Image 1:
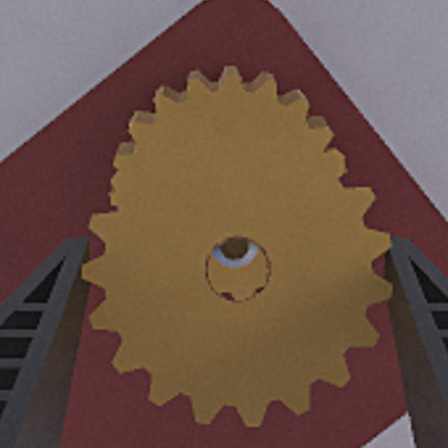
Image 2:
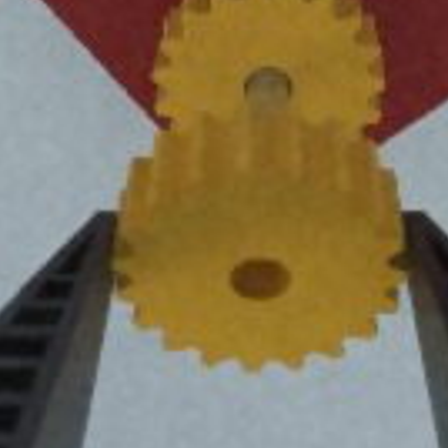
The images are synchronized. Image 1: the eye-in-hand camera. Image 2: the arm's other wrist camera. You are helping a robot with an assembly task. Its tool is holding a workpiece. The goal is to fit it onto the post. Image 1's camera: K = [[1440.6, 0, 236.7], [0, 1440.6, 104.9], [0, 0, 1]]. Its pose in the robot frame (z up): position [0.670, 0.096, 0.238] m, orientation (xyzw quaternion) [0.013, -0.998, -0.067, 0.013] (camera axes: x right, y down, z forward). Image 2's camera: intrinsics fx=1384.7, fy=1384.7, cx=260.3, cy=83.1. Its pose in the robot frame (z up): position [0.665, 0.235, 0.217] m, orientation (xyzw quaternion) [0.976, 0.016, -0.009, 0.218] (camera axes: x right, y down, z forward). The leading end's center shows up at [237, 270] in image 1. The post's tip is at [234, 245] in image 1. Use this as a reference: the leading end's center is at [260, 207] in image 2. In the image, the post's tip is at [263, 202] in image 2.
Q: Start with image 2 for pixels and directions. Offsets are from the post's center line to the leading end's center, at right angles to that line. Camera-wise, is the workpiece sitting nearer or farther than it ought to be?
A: nearer

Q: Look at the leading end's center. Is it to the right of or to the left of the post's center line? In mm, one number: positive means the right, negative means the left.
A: -0.4

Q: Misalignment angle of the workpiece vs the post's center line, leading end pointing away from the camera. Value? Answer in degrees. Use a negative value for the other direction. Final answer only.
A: -15

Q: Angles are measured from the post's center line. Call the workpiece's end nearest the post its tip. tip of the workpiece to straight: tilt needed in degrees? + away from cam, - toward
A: +15°
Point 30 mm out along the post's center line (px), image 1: [240, 307]
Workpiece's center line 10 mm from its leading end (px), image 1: [237, 269]
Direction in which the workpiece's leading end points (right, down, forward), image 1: [0.00, 0.12, 0.99]
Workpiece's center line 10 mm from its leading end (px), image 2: [260, 262]
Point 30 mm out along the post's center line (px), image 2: [257, 330]
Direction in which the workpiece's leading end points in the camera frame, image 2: [0.00, -0.64, 0.77]
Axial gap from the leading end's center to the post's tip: 4.9 mm
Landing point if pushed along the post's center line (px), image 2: [261, 189]
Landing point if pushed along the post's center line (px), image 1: [236, 260]
